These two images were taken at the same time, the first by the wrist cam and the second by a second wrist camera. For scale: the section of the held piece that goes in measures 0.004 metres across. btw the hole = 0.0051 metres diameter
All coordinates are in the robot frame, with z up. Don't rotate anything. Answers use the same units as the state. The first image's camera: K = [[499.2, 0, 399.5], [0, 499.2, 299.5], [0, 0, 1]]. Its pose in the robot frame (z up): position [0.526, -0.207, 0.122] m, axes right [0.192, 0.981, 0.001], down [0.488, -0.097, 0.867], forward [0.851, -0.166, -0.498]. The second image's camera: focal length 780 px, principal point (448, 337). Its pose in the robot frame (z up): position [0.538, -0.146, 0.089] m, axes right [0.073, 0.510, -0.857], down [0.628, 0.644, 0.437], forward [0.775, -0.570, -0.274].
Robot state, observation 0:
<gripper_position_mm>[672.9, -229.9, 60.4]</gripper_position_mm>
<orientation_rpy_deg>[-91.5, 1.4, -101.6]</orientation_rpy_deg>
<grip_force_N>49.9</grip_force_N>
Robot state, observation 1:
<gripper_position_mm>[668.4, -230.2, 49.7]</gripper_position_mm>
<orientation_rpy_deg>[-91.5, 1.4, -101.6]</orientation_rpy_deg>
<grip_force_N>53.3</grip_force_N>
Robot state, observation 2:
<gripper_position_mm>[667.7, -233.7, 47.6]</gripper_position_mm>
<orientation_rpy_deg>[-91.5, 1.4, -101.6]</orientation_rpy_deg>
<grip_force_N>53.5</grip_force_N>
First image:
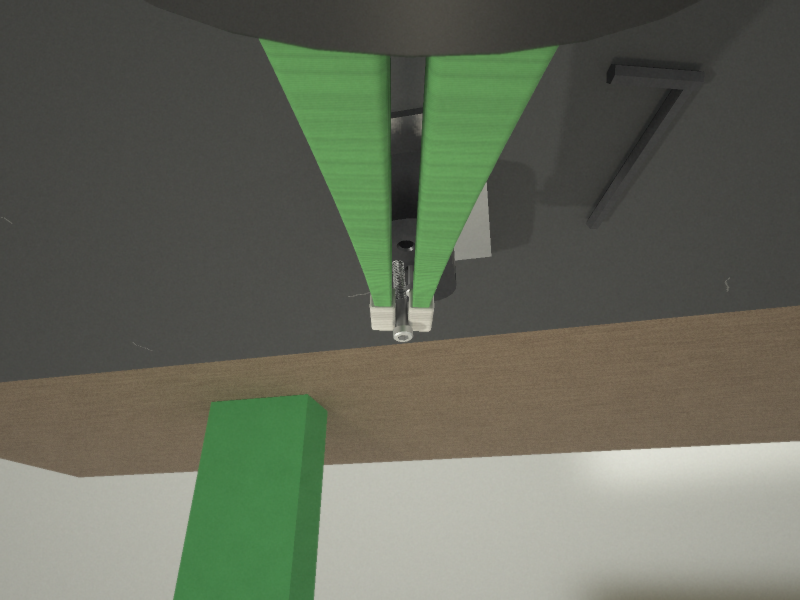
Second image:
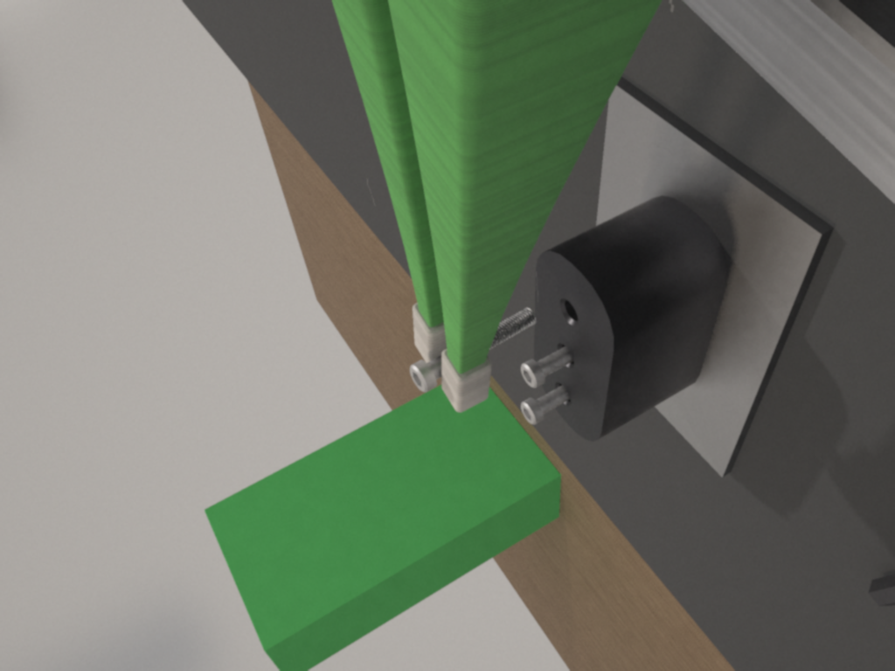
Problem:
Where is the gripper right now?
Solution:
[667.7, -233.7, 47.6]
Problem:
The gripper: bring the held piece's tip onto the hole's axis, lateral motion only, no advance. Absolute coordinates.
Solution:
[669.3, -231.1, 47.6]
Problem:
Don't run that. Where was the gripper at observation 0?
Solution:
[672.9, -229.9, 60.4]
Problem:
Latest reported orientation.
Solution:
[-91.5, 1.4, -101.6]
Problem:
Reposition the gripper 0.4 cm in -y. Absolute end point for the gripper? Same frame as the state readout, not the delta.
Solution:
[667.7, -237.7, 47.6]
